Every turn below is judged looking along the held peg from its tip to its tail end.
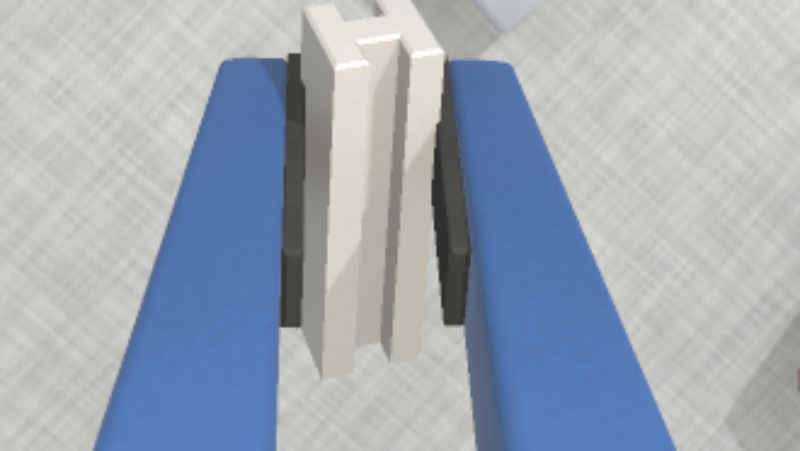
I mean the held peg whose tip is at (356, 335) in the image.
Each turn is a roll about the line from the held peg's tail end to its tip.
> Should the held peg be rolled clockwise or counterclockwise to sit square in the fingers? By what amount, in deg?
Counterclockwise, 16.4 degrees
